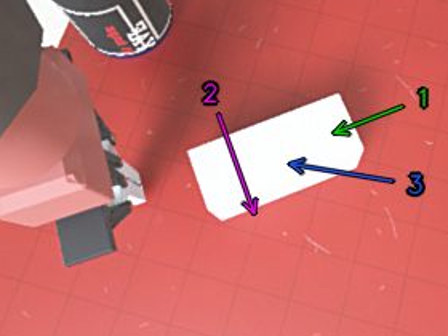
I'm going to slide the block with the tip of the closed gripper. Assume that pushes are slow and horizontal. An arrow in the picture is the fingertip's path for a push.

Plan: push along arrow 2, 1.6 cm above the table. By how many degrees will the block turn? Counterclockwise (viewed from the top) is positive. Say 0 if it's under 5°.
52
